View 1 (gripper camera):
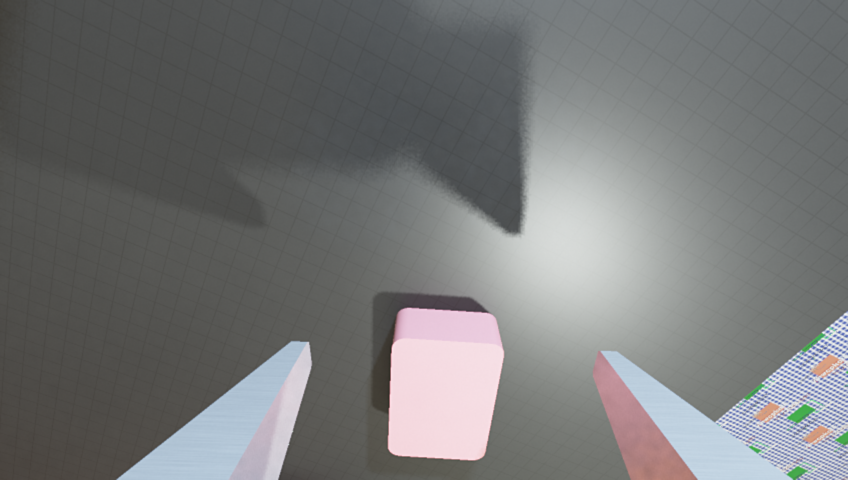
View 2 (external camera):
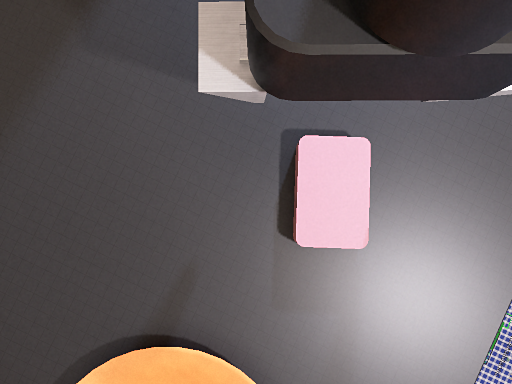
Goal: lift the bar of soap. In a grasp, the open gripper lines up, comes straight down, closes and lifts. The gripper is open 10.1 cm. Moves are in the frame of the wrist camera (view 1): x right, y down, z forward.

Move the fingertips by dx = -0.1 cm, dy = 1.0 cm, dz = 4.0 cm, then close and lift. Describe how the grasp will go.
The fingers miss it, and close on air.

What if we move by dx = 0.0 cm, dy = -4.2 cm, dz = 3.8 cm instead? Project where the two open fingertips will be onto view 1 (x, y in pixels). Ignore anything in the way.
[334, 236] and [559, 243]

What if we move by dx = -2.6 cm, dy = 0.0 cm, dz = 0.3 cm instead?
[241, 350] and [521, 359]

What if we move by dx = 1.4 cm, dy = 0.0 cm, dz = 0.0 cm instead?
[349, 352] and [634, 361]

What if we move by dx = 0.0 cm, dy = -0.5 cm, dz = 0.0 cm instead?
[310, 338] and [595, 347]

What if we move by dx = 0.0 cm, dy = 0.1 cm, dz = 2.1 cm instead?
[324, 341] and [573, 348]

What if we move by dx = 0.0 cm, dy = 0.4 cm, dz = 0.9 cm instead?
[316, 357] and [585, 365]

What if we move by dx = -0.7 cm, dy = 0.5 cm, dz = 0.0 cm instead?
[289, 366] and [574, 375]
